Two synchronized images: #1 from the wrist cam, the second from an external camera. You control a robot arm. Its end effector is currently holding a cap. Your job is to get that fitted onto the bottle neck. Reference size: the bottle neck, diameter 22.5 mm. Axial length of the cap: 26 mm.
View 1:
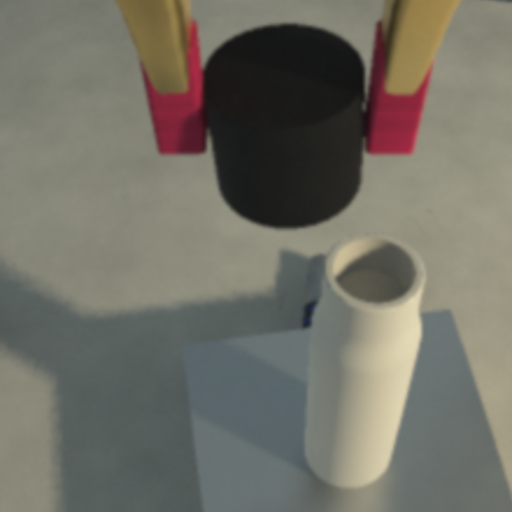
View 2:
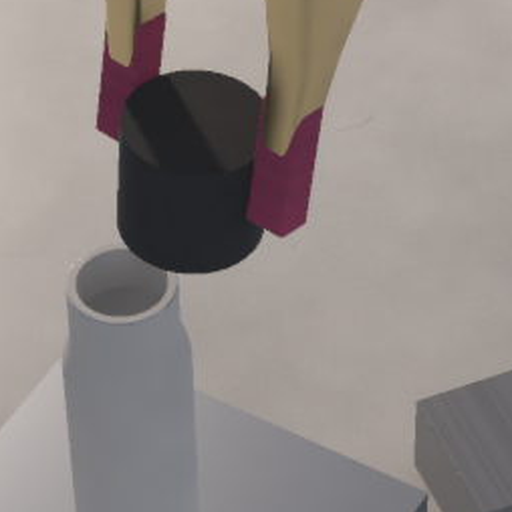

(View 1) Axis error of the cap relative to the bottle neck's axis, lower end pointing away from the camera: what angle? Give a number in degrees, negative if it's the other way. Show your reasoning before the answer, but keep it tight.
Lower end at (289, 174)
20 mm back along its center line: (285, 97)
If it were straight, that would be at (290, 93)
The difference has a component of 4.0 px towards the camera
At about 3.57 px/mm, that's 4.0 / 3.57 = 1.1 mm
Its top leans asin(1.1 / 20) = 3° that way, so its lower end points away from the camera
Final answer: 3
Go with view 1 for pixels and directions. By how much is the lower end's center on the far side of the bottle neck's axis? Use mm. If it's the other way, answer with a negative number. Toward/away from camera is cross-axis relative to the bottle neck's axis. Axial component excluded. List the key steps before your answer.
View 1: lower end at (289, 174), bottle neck at (374, 269)
View 2: lower end at (190, 221), bottle neck at (121, 282)
Let g be the gap along the axis, d the offset away from view 1's camera, and s the offset to the right in view 1
s ≈ -18.9 mm
In view 1 it looks 15.9 mm out along the axis: 0.64 g + 0.77 d + 0.06 s = 15.9
In view 2 it looks 10.4 mm out along the axis: 0.68 g - 0.47 d + 0.56 s = 10.4
Solving: g = 29.3 mm, d = -2.2 mm
Final answer: -2.2
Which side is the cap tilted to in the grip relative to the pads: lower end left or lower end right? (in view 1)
right
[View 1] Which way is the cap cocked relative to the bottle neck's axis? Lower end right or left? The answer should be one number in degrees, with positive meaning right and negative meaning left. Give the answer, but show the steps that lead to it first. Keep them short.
Lower end at (289, 174)
20 mm back along its center line: (285, 97)
If it were straight, that would be at (290, 93)
The difference has a component of 5.0 px left
At about 5.73 px/mm, that's 5.0 / 5.73 = 0.9 mm
Its top leans asin(0.9 / 20) = 3° that way, so its lower end points right
Final answer: 3
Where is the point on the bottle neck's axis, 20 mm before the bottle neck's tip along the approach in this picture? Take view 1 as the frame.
(383, 207)
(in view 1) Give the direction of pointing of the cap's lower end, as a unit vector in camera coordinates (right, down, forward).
[0.05, 0.54, 0.84]
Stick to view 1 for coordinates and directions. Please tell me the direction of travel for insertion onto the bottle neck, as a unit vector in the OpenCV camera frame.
[0.00, 0.58, 0.82]
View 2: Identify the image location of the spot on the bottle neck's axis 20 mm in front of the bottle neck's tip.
(116, 211)
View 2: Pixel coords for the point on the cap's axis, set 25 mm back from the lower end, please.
(196, 124)
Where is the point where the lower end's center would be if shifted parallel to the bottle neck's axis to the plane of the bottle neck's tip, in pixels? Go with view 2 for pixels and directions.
(195, 327)
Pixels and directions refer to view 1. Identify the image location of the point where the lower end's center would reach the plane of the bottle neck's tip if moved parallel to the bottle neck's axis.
(288, 270)
